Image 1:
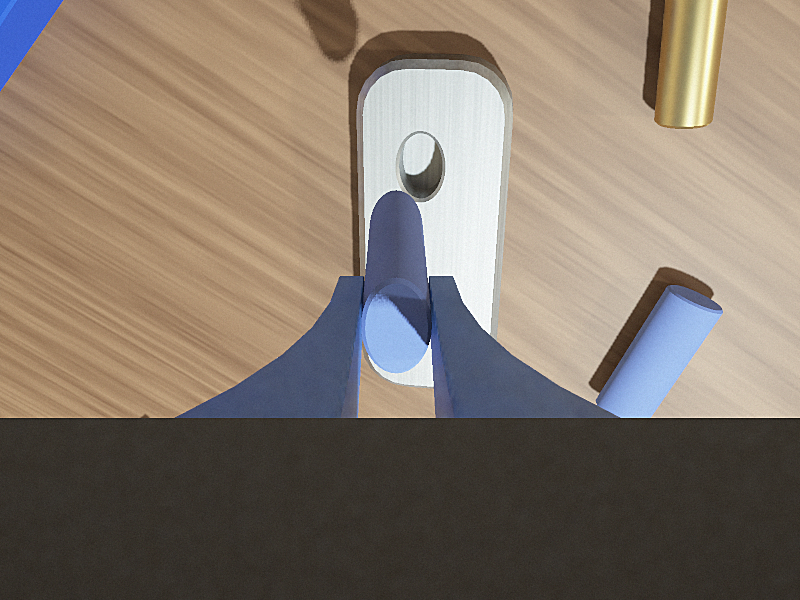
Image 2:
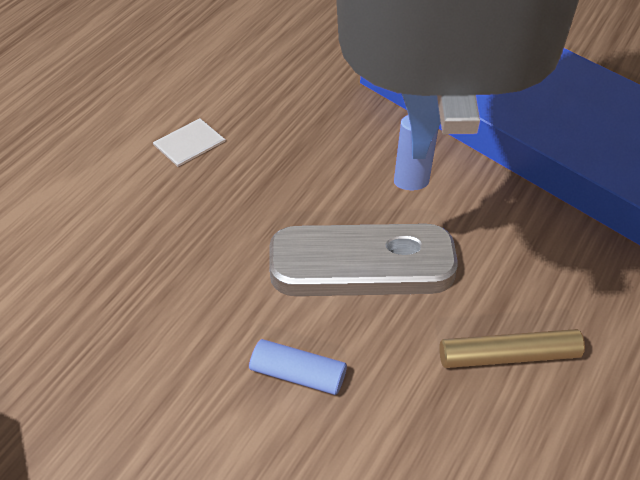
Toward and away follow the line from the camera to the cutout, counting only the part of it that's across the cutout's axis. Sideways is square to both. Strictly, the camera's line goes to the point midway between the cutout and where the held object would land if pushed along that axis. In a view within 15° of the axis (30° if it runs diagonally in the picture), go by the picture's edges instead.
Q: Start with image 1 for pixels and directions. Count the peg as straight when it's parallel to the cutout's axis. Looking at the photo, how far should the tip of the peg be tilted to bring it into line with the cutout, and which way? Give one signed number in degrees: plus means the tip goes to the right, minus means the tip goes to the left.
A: 8°
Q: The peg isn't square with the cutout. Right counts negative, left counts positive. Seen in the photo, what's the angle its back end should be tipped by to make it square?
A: 8°
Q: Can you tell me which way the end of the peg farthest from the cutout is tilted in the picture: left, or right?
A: Right
